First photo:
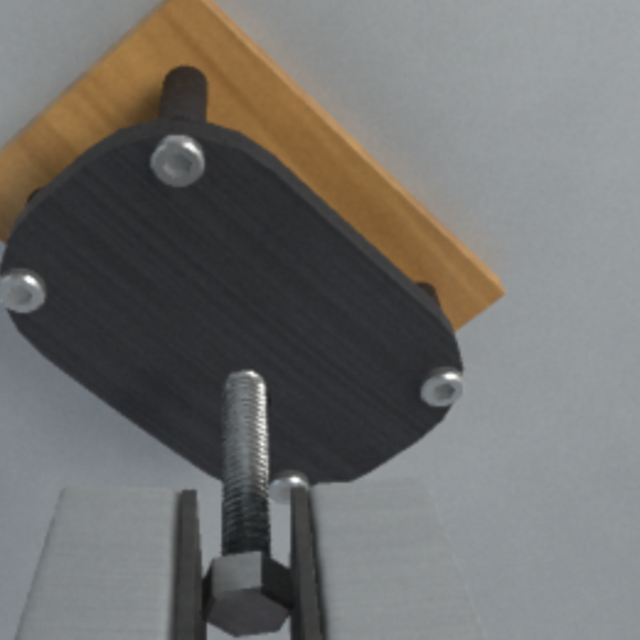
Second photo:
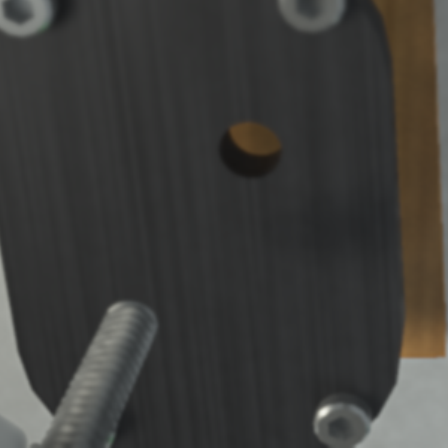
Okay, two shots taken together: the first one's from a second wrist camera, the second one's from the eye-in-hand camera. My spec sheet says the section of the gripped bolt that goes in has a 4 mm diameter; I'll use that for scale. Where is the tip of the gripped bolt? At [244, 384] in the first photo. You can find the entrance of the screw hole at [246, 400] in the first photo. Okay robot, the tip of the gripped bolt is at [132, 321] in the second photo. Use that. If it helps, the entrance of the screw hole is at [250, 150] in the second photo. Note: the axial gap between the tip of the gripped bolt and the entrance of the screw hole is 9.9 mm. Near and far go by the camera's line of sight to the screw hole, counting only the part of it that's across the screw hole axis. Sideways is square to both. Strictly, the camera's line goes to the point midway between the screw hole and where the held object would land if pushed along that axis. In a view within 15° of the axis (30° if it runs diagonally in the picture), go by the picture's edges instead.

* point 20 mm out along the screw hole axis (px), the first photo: [249, 539]
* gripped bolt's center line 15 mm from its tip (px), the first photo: [245, 500]
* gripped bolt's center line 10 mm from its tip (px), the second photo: [82, 426]
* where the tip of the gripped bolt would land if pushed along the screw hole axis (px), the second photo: [170, 241]
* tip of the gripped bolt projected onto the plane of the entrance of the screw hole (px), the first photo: [242, 322]
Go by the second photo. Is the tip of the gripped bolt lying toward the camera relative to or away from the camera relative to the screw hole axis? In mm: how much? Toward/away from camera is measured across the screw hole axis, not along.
11 mm away
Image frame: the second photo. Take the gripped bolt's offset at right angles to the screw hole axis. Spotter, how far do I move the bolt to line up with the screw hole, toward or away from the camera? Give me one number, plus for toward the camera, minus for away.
+11 mm
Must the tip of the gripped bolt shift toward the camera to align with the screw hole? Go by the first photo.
no
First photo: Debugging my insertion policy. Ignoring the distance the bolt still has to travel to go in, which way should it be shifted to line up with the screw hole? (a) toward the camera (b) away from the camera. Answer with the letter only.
b
